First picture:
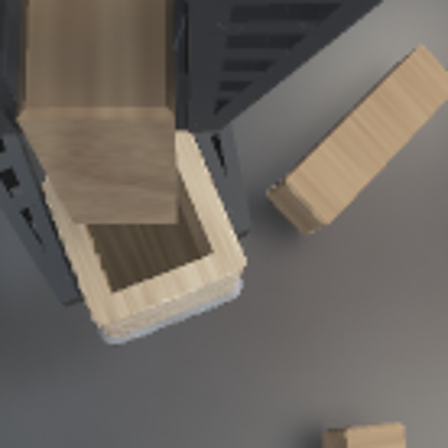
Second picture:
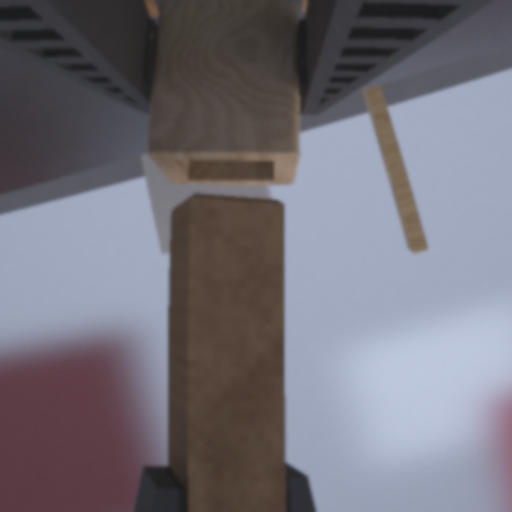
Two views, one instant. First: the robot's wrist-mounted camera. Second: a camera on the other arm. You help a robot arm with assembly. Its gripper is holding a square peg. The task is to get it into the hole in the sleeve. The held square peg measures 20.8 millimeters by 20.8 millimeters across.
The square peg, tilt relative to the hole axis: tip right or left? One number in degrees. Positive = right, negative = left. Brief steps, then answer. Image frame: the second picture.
Tip at [224, 202]
50 mm back along its center line: [223, 420]
If it were straight, that would be at [223, 420]
The difference has a component of 0.0 px right
At about 4.56 px/mm, that's 0.0 / 4.56 = 0.0 mm
Its rear end leans asin(0.0 / 50) = 0° that way
=> 0

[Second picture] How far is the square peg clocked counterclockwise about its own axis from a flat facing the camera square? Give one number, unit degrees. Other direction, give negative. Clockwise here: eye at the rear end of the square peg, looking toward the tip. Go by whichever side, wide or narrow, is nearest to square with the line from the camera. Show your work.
Across its tip, its midline runs from [185, 199] to [262, 205]
Square to the camera, that would run from [184, 201] to [265, 203]
So it's rolled about 17° clockwise
=> -17

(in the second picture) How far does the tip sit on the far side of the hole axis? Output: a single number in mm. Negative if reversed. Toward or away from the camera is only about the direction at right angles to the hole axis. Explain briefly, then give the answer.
Tip at [224, 202], hole at [227, 171]
Gap along the axis ≈ 9.4 mm
Pushed straight in, it lands at [225, 162]
Its miss has a component of 8.5 px closer to the camera
Scale that way ≈ 0.95 px/mm
Offset = 8.5 / 0.95 = 8.9 mm
=> -8.9

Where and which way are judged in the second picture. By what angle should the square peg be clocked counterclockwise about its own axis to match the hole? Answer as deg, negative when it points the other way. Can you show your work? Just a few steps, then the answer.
Across its tip, its midline runs from [185, 199] to [262, 205]
Matched to the hole, that would run from [185, 202] to [265, 203]
So it's rolled about 21° clockwise
=> 21

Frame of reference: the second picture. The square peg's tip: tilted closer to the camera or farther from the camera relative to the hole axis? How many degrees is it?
0°

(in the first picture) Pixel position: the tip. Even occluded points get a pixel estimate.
[125, 175]

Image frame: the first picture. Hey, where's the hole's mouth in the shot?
[142, 223]

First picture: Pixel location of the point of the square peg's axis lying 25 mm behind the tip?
[118, 144]

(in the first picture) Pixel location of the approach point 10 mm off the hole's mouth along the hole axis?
[140, 214]

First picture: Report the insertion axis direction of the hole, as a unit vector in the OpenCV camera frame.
[-0.03, 0.33, 0.94]

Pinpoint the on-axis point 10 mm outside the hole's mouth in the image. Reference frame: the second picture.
[226, 211]

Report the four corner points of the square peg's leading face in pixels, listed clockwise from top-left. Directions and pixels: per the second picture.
[177, 205], [195, 192], [277, 199], [249, 210]

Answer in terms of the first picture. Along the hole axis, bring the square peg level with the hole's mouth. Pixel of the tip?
[127, 184]

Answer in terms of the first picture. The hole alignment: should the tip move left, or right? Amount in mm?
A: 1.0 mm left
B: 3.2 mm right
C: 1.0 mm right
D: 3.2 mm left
B

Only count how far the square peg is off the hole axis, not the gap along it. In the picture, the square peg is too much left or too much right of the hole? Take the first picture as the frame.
Too much left
